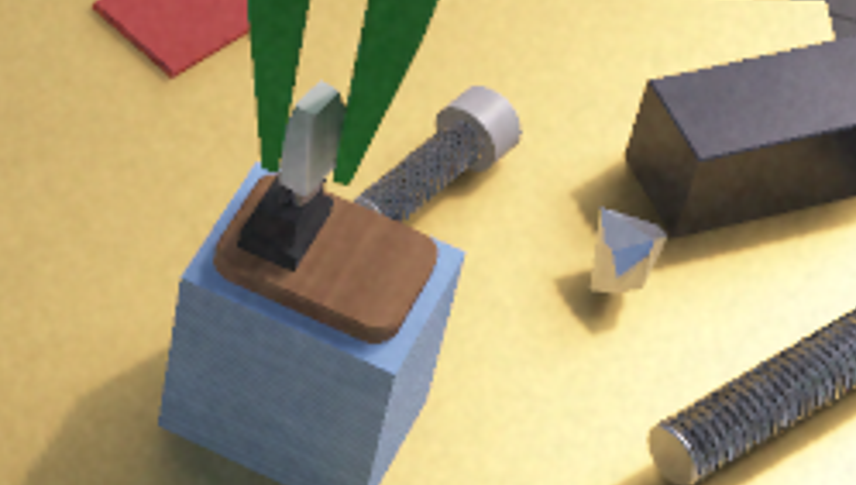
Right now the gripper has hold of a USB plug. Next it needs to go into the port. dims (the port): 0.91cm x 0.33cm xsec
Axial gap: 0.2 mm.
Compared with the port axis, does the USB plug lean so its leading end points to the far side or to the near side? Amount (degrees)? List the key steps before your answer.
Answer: If it were straight, the USB plug would be seen about 41° from end-on
It's seen about 43° from end-on
Its back end leans 43 - 41 = 2° to the far side, so its leading end points to the near side
So: near side, 2 degrees
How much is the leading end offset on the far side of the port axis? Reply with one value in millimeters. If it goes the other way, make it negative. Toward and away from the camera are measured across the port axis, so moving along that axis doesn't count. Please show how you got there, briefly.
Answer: Leading end at [306, 195], port at [291, 191]
Gap along the axis ≈ 0.2 mm
Pushed straight in, it lands at [306, 196]
Its miss has a component of 1.5 px to the near side
Scale that way ≈ 3.51 px/mm
Offset = 1.5 / 3.51 = 0.4 mm
So: -0.4
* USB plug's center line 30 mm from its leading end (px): [317, 98]
